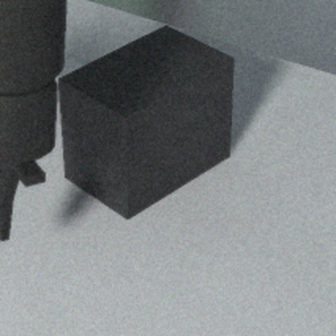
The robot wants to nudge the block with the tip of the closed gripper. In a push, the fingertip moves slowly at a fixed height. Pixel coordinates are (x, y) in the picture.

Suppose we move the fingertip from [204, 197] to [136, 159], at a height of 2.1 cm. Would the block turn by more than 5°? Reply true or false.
true

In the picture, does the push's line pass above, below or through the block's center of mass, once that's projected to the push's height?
Below it

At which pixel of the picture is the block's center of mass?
[147, 119]

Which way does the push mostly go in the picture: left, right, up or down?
left
